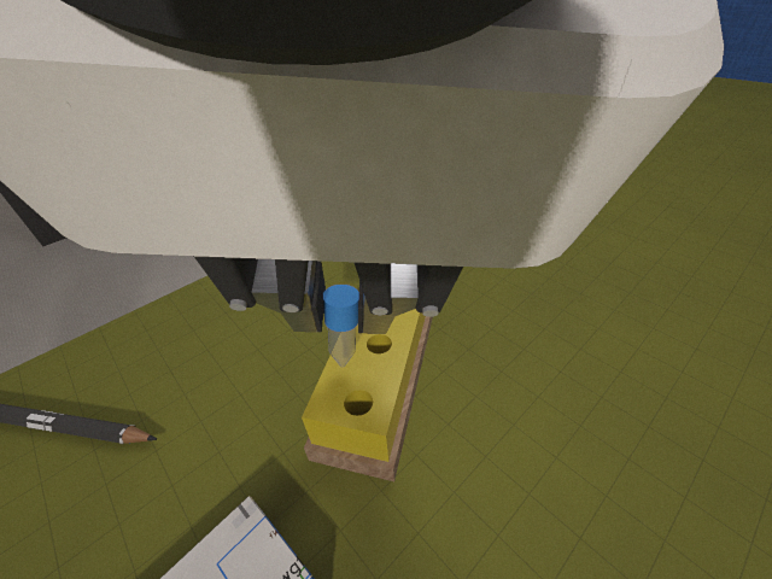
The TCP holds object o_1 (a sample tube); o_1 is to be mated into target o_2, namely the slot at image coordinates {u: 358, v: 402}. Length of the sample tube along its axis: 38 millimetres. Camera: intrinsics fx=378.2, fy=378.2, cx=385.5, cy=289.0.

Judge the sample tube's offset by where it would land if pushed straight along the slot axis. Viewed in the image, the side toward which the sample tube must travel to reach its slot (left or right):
Right

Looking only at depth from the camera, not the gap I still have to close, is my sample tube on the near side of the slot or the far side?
It's on the far side.

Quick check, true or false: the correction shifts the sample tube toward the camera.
True

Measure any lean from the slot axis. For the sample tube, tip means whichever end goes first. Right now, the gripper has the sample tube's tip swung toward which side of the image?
Left

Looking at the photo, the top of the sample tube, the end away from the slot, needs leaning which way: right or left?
left
